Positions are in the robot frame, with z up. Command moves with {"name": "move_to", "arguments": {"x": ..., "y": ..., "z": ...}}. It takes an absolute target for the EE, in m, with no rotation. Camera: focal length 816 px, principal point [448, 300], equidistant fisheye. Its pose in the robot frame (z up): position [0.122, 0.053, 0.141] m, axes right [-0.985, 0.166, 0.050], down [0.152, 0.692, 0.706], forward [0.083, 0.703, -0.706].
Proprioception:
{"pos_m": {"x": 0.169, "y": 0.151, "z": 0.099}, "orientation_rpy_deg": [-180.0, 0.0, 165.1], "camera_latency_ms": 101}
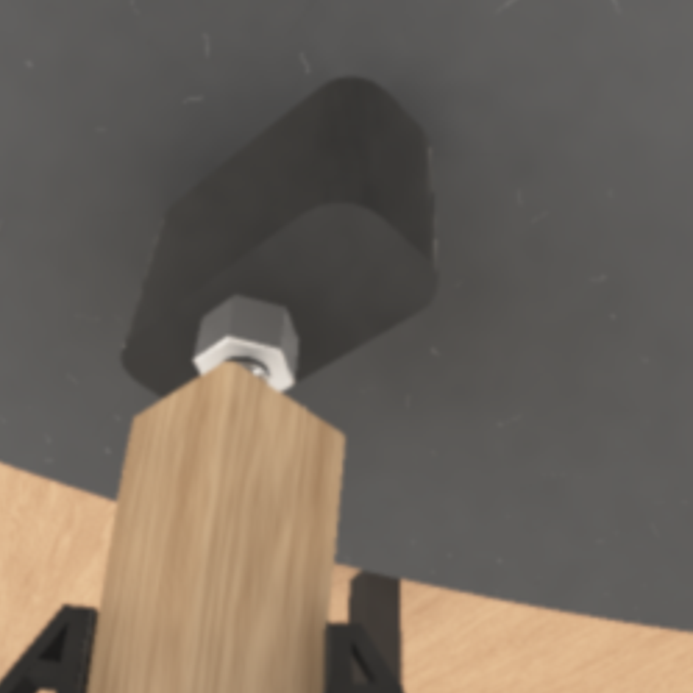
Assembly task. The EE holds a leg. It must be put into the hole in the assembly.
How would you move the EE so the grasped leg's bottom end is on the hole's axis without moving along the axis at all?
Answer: {"name": "move_to", "arguments": {"x": 0.171, "y": 0.154, "z": 0.099}}
